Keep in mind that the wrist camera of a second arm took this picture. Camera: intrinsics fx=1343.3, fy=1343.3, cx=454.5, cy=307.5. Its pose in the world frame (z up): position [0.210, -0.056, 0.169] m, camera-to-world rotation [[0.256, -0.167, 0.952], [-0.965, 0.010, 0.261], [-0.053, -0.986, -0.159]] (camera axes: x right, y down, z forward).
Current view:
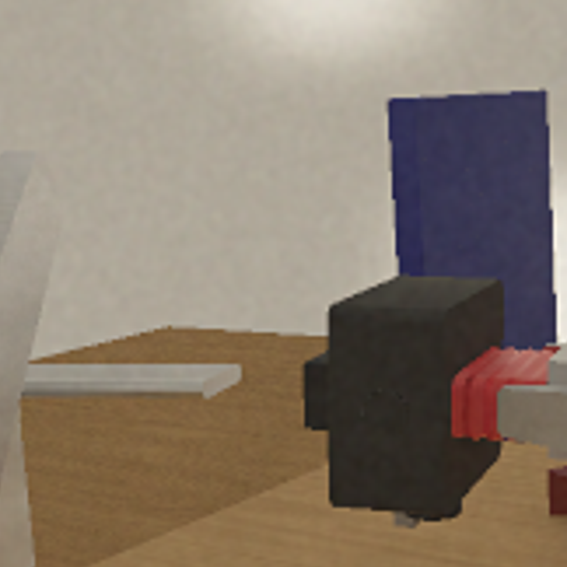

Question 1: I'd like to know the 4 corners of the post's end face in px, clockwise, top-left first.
(202, 381), (240, 362), (241, 380), (203, 400)
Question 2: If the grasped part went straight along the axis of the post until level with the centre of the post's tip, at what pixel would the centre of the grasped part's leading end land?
(222, 380)
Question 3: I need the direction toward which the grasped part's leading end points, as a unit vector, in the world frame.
[0.01, 1.00, 0.05]
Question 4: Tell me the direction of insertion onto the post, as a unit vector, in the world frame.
[0.00, 1.00, 0.00]
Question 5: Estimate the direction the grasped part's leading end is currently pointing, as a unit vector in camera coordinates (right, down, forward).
[-0.96, -0.04, 0.26]
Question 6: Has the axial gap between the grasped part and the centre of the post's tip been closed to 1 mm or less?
no
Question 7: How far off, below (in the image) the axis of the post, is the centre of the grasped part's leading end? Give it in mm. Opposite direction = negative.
0.0
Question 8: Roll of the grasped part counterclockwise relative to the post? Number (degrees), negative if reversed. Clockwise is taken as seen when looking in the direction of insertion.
-1
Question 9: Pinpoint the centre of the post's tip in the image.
(222, 380)
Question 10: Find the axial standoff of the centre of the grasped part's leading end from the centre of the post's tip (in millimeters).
23.6
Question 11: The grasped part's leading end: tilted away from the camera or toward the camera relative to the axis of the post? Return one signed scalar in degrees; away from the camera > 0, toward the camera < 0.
0
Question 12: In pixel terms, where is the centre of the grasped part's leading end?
(329, 381)
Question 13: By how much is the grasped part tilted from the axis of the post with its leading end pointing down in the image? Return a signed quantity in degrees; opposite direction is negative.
-3
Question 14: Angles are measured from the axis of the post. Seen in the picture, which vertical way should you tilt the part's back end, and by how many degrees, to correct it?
Up, 3°
